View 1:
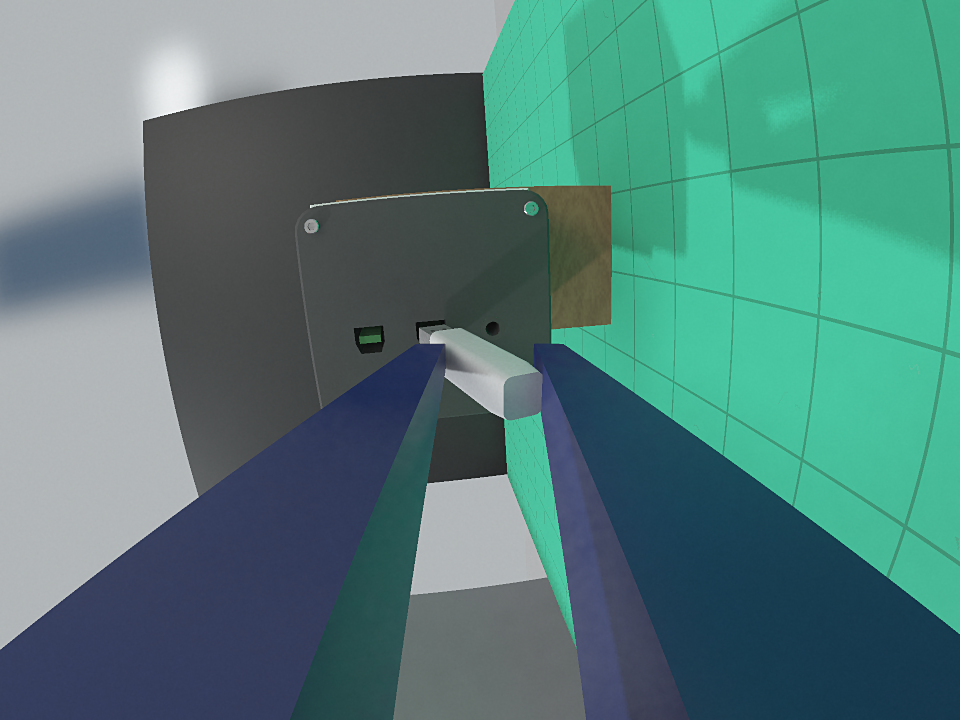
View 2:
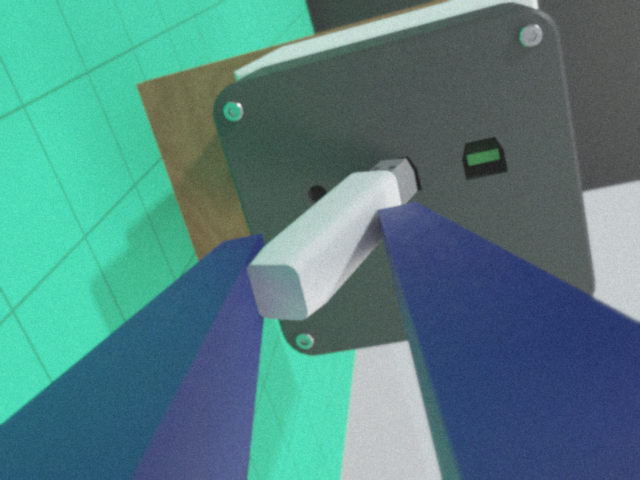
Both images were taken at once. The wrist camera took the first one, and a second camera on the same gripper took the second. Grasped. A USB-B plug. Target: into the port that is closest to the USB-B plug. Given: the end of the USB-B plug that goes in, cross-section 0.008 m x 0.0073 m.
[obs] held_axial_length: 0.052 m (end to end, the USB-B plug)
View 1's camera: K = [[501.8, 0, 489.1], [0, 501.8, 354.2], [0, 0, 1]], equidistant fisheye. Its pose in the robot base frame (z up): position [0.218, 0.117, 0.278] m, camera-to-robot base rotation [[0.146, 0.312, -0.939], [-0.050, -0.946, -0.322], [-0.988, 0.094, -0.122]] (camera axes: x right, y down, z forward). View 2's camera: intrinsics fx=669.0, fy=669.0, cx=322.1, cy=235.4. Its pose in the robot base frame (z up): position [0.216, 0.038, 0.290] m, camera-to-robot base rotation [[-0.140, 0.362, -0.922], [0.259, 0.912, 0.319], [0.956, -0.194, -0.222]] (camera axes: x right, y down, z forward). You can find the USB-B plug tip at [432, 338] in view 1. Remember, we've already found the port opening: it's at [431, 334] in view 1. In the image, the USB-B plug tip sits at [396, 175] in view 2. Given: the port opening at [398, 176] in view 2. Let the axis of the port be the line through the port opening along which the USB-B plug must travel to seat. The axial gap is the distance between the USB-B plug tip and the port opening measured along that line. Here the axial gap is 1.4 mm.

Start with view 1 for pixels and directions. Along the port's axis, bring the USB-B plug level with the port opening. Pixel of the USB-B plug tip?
[431, 336]

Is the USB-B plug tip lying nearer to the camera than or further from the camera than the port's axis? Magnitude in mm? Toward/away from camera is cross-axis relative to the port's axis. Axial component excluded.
0.8 mm further

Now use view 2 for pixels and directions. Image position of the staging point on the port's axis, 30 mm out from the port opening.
[391, 225]

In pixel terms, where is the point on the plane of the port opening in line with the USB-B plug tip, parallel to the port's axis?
[397, 173]

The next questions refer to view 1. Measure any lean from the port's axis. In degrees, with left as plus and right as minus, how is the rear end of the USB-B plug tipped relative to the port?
-18.9°

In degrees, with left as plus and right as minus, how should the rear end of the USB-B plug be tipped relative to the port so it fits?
+18.9°

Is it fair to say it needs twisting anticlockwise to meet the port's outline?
Yes

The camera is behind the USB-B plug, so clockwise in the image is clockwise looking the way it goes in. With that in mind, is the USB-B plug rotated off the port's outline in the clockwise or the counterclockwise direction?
It's rotated off in the clockwise direction.

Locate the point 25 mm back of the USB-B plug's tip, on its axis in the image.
[468, 361]

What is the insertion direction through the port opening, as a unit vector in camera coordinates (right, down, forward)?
[-0.15, -0.31, 0.94]

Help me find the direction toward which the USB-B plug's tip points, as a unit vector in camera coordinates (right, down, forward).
[-0.46, -0.26, 0.85]

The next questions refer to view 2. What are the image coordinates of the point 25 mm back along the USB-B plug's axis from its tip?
[348, 222]

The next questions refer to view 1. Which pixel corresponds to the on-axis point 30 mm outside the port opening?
[436, 369]
